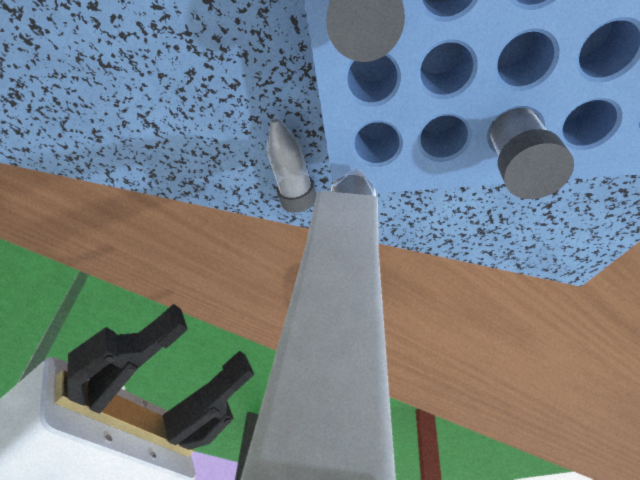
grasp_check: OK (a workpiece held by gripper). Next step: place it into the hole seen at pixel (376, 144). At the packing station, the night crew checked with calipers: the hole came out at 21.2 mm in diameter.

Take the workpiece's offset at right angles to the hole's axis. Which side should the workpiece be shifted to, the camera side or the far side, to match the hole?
The camera side, 12 mm.
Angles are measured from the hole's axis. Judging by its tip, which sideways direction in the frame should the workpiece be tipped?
Left
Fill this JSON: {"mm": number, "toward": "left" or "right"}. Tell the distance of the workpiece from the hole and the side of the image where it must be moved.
{"mm": 9, "toward": "right"}
